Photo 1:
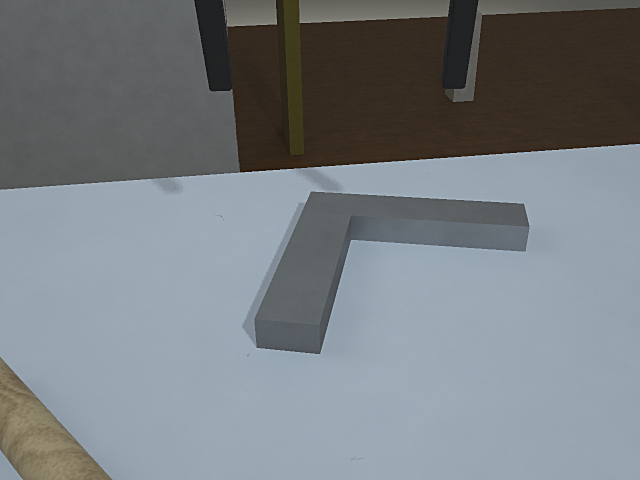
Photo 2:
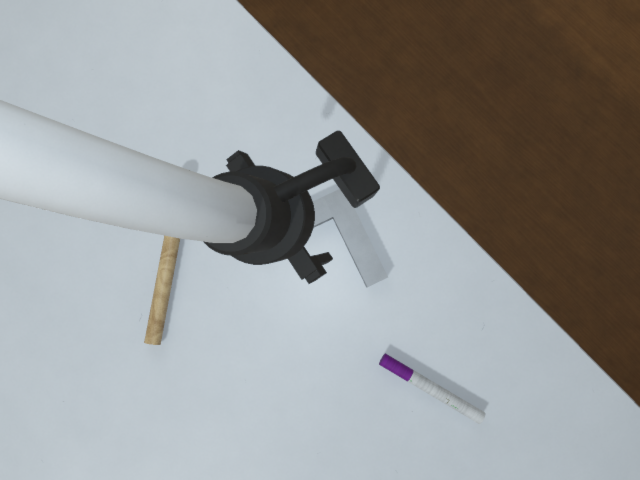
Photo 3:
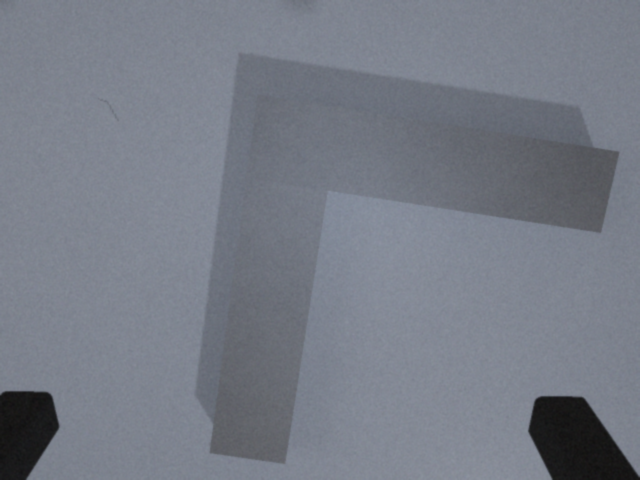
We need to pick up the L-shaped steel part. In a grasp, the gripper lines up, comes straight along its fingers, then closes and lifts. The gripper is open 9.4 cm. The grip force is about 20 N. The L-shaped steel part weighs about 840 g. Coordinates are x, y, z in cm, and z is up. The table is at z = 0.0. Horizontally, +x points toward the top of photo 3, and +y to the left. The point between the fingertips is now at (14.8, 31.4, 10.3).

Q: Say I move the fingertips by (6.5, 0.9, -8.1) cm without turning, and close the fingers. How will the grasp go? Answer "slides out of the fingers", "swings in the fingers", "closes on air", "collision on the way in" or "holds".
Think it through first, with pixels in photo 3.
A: Open fingertips: (138, 114) and (418, 117)
Their height above the table: 2.2 cm
Way in: clear.
Between the pads: nothing. They close 0.5 cm short of it.
Answer: closes on air

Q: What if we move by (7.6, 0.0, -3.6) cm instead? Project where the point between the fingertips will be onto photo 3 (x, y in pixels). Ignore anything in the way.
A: (298, 53)

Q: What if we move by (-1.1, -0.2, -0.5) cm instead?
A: (307, 451)

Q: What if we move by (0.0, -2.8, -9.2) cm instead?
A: (381, 297)

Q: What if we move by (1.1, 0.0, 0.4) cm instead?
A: (292, 365)
